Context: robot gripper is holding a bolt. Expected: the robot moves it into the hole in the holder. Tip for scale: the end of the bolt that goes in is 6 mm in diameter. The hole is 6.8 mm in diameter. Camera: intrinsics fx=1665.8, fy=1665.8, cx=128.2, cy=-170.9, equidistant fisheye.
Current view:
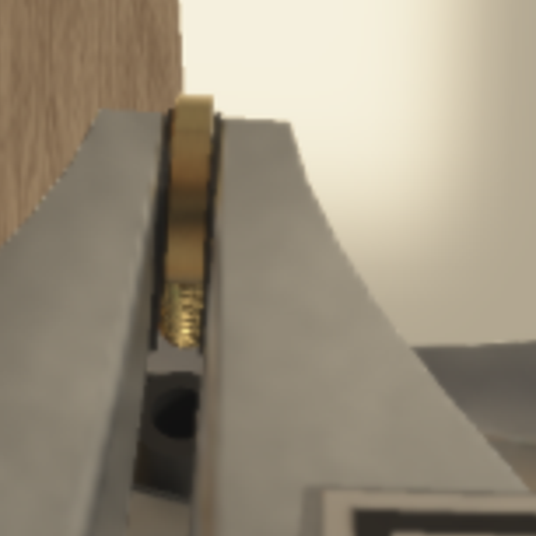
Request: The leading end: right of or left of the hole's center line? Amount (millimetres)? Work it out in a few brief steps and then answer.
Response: Leading end at (186, 326), hole at (181, 413)
Gap along the axis ≈ 12.0 mm
Pushed straight in, it lands at (183, 382)
Its miss has a component of 1.1 px right
Scale that way ≈ 8.89 px/mm
Offset = 1.1 / 8.89 = 0.1 mm
Final answer: right, 0.1 mm

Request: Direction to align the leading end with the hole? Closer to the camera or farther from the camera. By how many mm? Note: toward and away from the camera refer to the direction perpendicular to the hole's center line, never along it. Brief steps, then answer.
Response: Leading end at (186, 326), hole at (181, 413)
Gap along the axis ≈ 12.0 mm
Pushed straight in, it lands at (183, 382)
Its miss has a component of 31.0 px farther from the camera
Scale that way ≈ 7.57 px/mm
Offset = 31.0 / 7.57 = 4.1 mm
Final answer: closer, 4.1 mm

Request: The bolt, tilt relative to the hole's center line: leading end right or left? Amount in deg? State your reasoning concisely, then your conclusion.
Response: Leading end at (186, 326)
30 mm back along its center line: (190, 161)
If it were straight, that would be at (194, 157)
The difference has a component of 3.5 px left
At about 10.67 px/mm, that's 3.5 / 10.67 = 0.3 mm
Its tail end leans asin(0.3 / 30) = 1° that way, so its leading end points right
Final answer: right, 1°

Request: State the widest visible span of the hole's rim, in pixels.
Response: 61 px

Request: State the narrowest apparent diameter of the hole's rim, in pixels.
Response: 51 px

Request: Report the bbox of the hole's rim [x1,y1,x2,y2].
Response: [150, 387, 211, 439]

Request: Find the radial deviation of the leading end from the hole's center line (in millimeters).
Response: 4.1 mm
